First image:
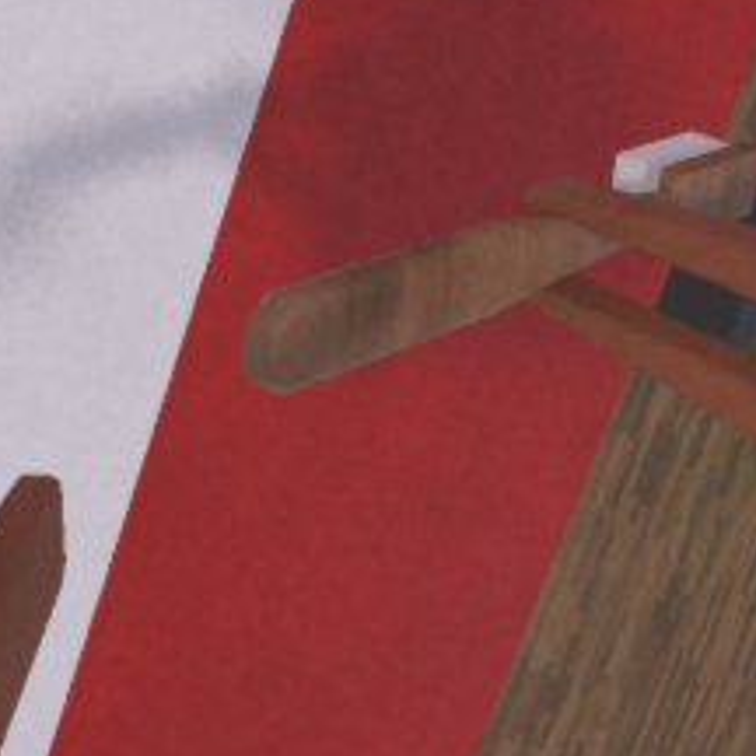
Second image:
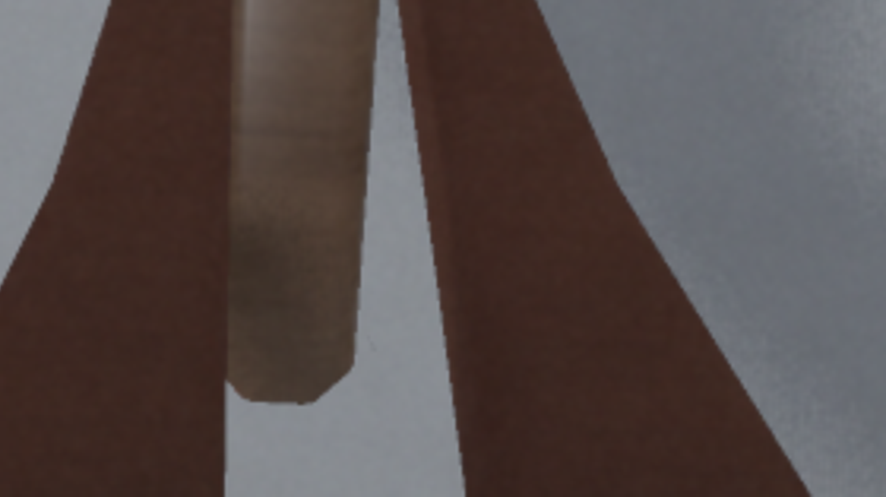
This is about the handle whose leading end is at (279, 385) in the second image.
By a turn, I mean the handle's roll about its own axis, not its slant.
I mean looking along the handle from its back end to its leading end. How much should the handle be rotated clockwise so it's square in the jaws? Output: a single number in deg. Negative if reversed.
-2
